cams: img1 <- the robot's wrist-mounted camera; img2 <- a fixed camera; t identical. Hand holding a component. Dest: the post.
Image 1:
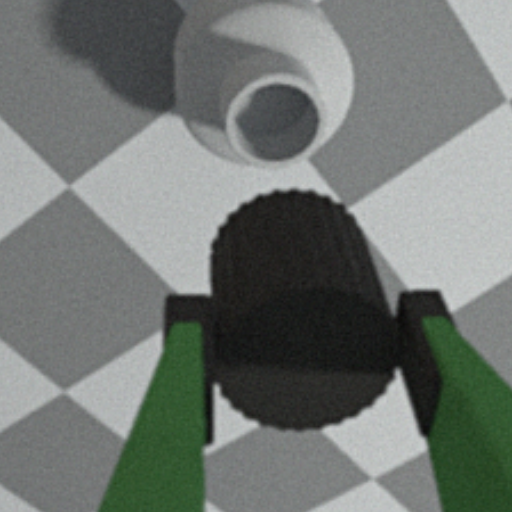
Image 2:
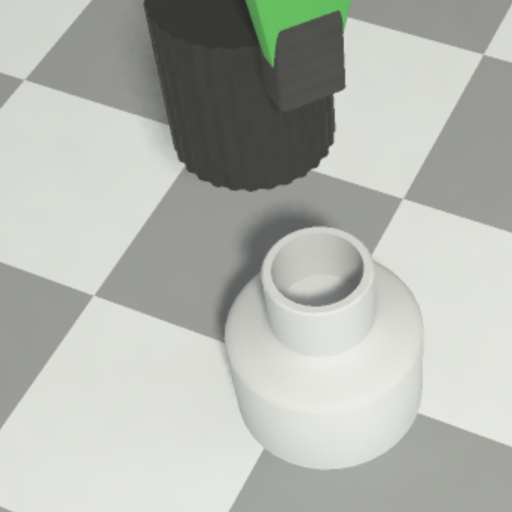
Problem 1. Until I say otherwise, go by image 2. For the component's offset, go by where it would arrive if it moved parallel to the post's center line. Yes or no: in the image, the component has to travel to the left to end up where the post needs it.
No
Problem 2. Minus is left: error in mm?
-8.3 mm
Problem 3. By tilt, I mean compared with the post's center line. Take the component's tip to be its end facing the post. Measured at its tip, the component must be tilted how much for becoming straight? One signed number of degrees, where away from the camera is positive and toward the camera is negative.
+2°
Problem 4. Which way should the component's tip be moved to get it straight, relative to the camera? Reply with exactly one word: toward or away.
away
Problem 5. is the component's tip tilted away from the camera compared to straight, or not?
no
